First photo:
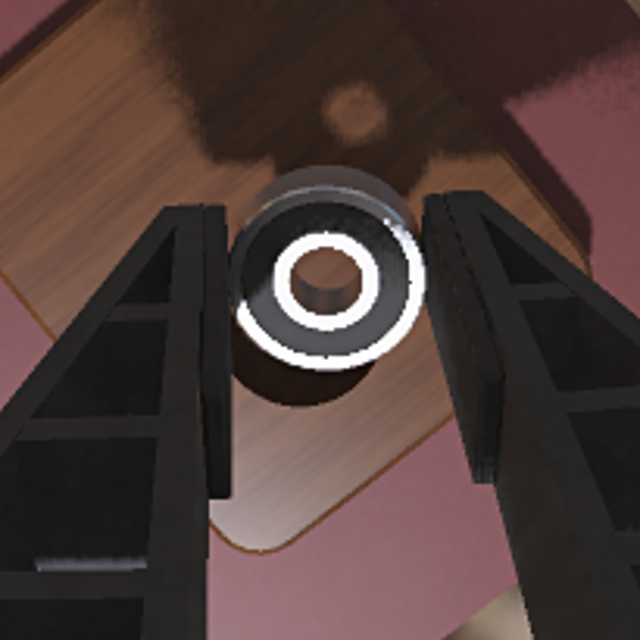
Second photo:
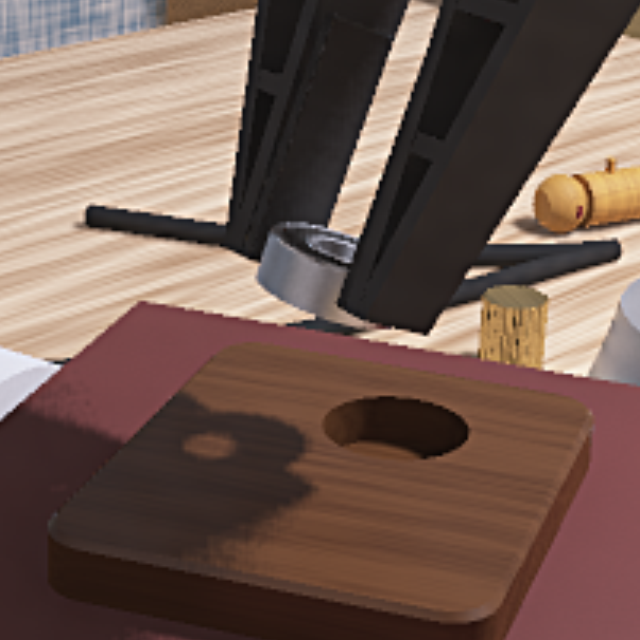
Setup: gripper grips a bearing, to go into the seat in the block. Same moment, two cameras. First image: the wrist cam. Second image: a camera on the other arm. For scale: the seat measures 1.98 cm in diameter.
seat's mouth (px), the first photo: x=300, y=325
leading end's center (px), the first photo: x=328, y=255
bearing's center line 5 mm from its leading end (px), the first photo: x=326, y=275
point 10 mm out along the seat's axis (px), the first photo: x=300, y=339
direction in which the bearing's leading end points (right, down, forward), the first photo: [0.11, -0.30, 0.95]
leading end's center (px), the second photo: x=327, y=298
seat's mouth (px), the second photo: x=395, y=427
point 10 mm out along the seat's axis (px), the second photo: x=400, y=359
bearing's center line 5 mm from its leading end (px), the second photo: x=340, y=263
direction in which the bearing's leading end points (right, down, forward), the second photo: [-0.33, 0.91, 0.25]
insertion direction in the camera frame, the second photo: [-0.07, 0.92, 0.38]
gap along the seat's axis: 19.5 mm
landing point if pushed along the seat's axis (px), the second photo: x=321, y=434
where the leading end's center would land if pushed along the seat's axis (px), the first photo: x=323, y=238
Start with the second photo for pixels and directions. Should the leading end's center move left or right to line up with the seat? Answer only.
right
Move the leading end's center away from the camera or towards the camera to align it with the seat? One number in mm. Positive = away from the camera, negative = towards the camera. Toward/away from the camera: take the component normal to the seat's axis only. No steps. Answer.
3.5
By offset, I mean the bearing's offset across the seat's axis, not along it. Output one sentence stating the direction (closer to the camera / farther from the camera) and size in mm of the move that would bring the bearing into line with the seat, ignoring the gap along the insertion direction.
Move it 3.5 mm farther from the camera.
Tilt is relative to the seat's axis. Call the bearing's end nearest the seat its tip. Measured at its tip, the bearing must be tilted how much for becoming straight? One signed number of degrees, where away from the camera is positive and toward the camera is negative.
+7°
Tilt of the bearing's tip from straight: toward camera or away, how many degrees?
Toward, 7°
